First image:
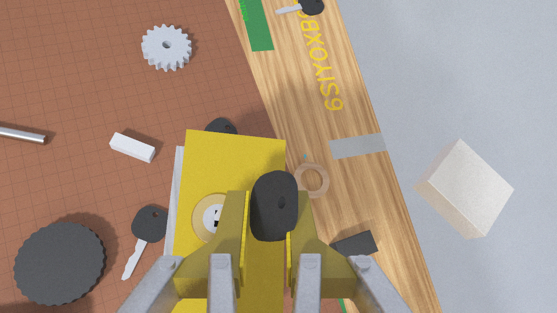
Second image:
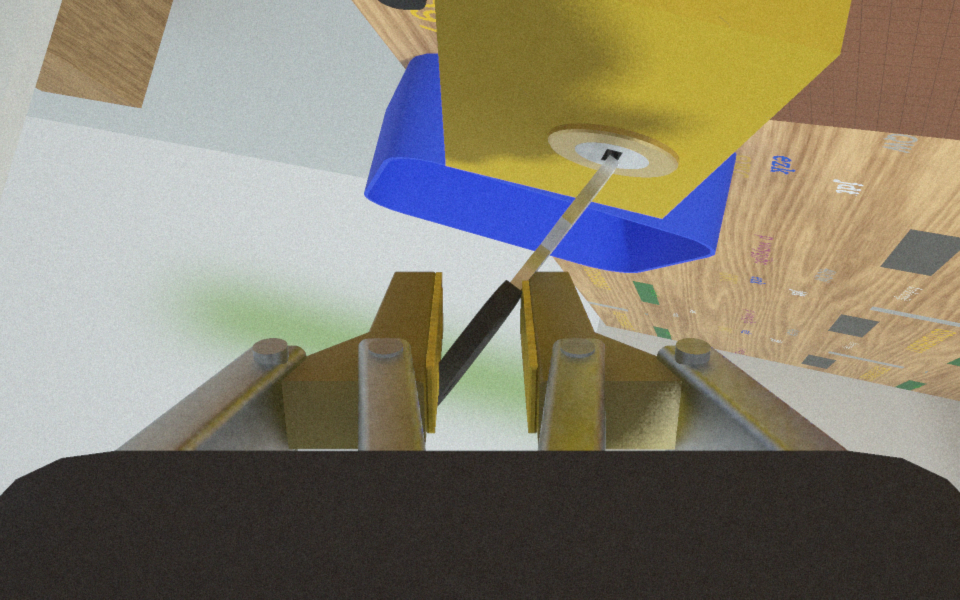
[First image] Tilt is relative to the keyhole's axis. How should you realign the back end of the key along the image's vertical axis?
Tilt it up
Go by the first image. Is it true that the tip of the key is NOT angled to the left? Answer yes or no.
no
